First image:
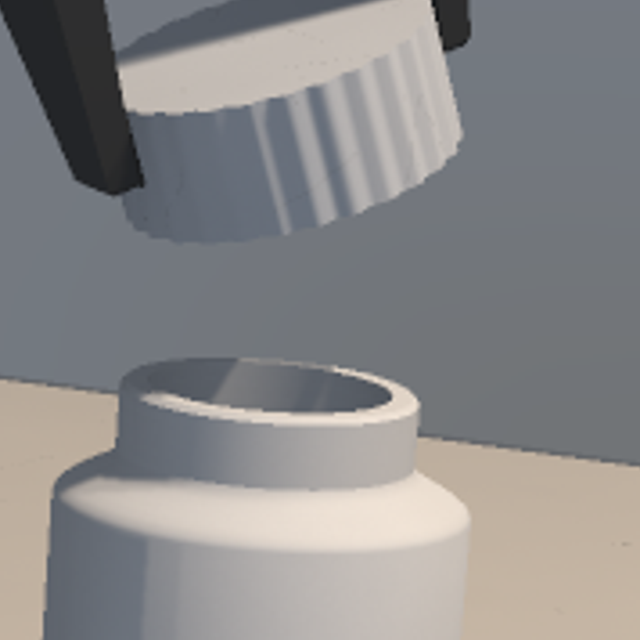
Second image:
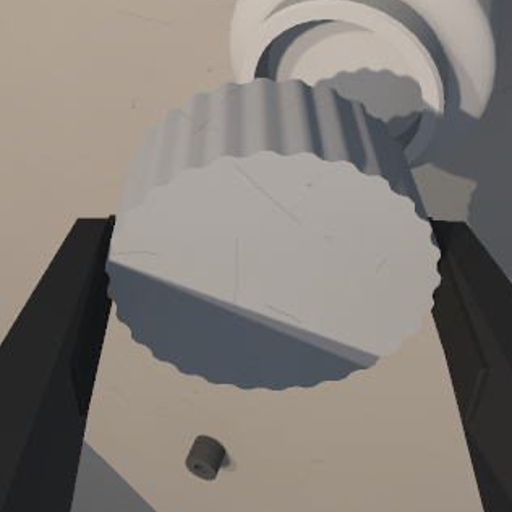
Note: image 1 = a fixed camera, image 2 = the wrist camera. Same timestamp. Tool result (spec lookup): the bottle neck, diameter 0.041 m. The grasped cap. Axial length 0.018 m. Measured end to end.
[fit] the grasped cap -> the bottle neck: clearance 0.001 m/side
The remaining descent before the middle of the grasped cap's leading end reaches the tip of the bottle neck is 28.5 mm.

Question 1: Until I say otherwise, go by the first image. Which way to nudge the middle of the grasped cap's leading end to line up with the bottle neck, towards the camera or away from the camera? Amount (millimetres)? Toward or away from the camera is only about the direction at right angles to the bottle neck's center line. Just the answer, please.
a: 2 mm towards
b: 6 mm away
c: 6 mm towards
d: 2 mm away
c
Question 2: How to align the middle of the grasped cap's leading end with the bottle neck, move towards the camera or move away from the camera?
Towards
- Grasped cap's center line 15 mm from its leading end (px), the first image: (267, 69)
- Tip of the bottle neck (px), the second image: (334, 99)
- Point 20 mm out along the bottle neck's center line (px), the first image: (281, 241)
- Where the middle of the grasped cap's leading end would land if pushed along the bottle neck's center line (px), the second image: (313, 115)
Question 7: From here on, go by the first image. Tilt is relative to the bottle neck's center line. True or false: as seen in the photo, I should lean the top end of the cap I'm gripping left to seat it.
False
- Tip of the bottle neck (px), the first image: (270, 387)
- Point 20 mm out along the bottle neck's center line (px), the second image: (305, 156)
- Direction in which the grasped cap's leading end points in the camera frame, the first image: [0.24, 0.88, 0.42]
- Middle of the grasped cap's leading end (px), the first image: (293, 172)
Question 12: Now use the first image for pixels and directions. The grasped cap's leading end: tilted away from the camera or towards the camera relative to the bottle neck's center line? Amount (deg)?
Away, 11 degrees
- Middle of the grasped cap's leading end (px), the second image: (267, 201)
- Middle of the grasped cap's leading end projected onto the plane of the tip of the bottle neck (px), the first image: (278, 379)
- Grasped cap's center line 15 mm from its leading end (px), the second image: (271, 268)
